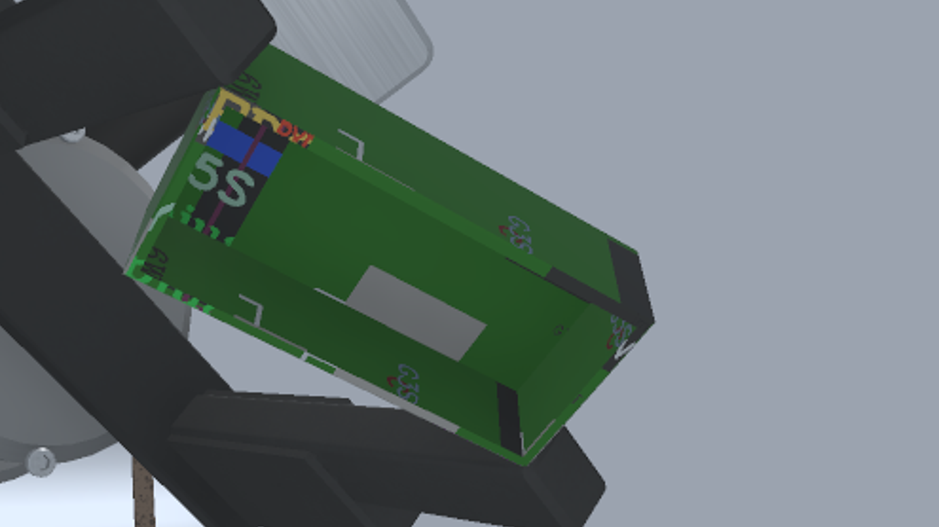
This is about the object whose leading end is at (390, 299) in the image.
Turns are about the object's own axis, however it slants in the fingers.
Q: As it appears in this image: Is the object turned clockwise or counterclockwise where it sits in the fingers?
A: counterclockwise
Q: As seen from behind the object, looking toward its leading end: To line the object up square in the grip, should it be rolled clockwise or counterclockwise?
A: counterclockwise
